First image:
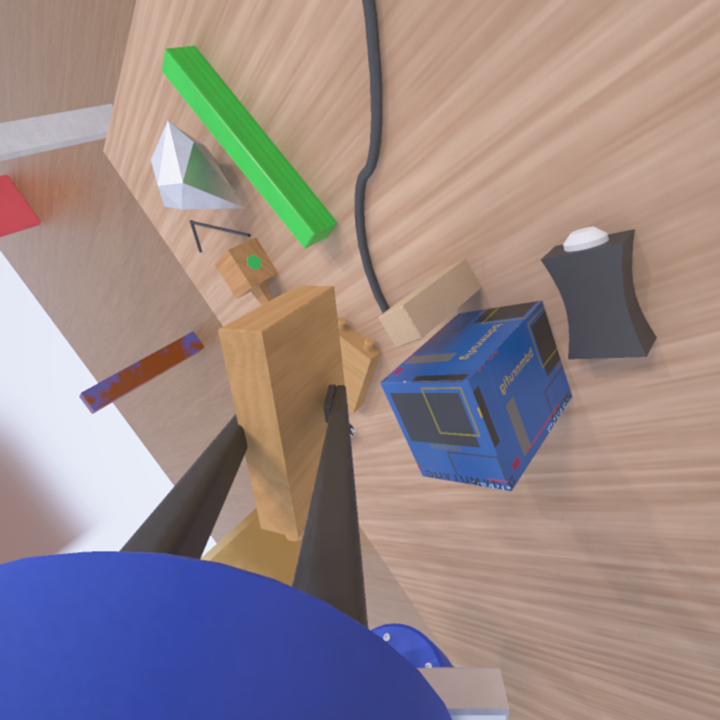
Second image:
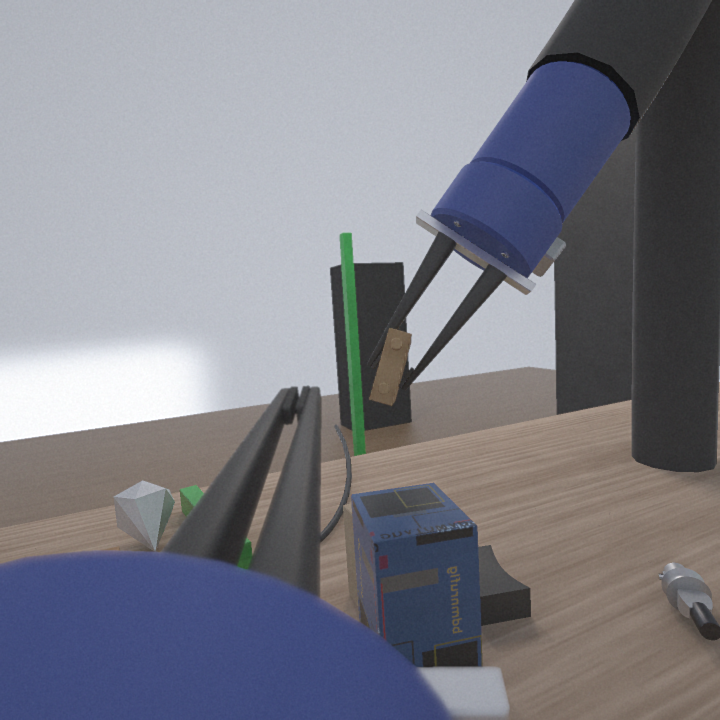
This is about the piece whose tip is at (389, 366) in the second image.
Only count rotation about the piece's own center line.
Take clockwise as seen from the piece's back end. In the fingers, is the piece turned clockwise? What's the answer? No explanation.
Yes

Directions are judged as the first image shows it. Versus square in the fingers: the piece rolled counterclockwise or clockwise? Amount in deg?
Clockwise, 19°

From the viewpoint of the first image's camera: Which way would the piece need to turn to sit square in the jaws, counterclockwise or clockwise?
Counterclockwise

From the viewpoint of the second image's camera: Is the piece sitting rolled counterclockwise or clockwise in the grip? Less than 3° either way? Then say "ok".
Counterclockwise

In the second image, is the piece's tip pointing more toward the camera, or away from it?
Toward
